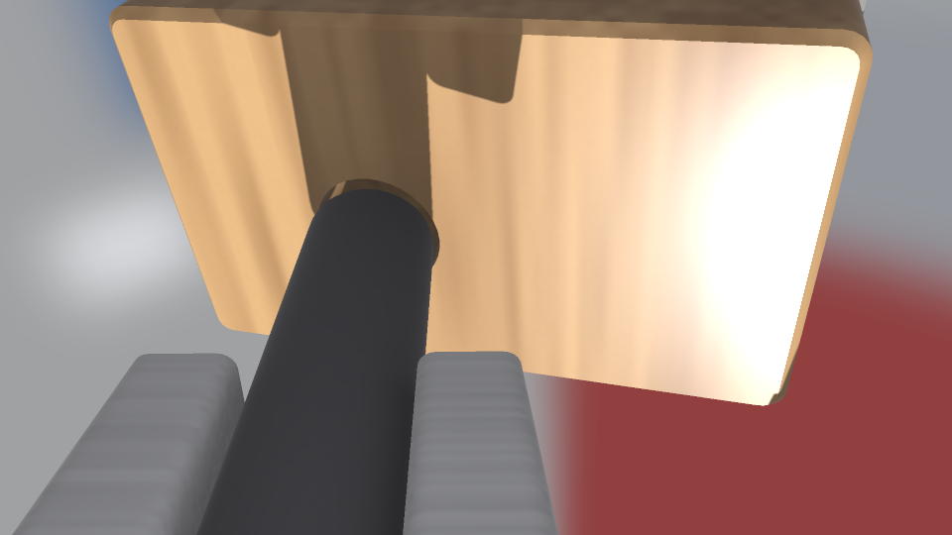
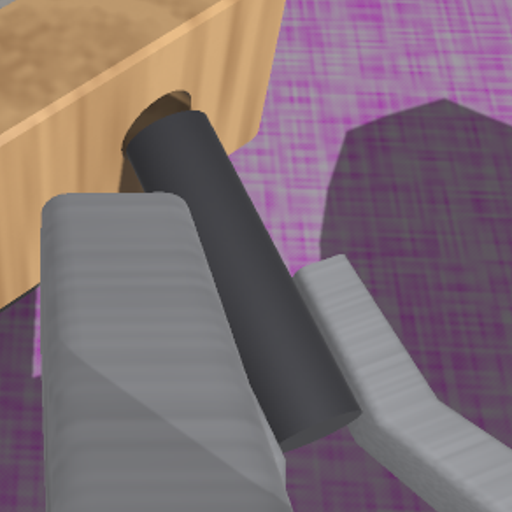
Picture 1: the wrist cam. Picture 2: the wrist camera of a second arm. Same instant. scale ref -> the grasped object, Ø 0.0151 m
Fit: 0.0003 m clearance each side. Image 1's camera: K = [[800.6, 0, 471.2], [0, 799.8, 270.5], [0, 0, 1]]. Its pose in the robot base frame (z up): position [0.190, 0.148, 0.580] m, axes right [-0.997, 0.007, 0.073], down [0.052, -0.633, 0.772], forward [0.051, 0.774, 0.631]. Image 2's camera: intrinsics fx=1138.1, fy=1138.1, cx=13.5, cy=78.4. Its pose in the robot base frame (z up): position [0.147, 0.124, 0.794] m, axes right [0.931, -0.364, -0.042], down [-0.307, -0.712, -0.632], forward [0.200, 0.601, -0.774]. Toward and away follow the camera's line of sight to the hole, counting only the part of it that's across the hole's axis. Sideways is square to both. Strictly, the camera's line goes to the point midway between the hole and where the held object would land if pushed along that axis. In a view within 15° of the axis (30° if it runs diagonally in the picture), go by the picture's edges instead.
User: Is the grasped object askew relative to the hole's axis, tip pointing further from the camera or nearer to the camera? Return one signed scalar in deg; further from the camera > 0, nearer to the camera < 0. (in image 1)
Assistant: 16

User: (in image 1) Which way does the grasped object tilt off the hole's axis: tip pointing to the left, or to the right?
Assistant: Left

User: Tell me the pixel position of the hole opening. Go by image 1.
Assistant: (378, 233)

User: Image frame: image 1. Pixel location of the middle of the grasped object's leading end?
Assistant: (370, 246)

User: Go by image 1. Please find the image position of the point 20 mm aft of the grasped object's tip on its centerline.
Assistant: (349, 345)

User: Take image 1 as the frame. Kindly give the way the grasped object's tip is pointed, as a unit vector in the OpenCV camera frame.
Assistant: [0.00, -0.51, 0.86]

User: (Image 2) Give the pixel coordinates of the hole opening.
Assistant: (156, 126)

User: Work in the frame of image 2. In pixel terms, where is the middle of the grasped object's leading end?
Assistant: (167, 136)

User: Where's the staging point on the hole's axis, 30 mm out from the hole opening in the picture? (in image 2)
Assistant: (281, 246)

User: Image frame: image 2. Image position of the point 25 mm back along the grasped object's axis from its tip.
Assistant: (231, 265)

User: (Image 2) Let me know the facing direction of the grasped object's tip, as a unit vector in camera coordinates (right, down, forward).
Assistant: [-0.35, -0.80, 0.49]

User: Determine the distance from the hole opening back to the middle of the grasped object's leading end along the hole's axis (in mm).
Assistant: 2.7

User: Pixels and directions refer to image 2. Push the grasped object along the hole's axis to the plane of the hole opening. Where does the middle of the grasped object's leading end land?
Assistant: (156, 126)

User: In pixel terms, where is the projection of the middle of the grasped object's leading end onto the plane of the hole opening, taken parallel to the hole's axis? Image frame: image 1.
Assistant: (378, 233)
